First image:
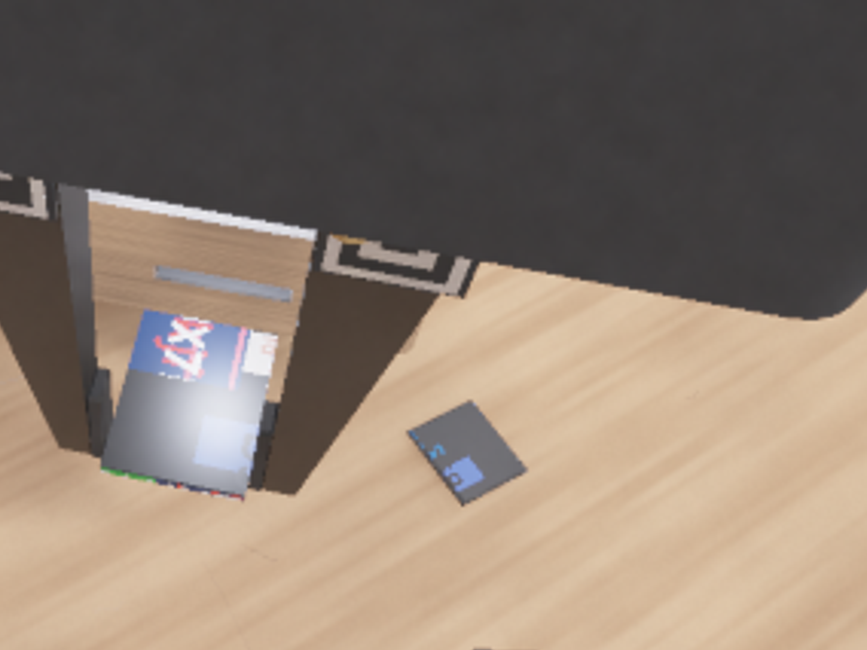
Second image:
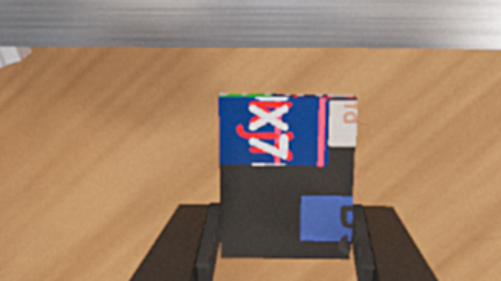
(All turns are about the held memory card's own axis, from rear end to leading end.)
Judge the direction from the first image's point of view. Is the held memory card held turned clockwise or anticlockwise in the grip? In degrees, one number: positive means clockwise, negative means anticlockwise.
0.0
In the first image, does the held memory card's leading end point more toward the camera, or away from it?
Away
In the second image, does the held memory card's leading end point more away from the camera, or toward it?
Toward
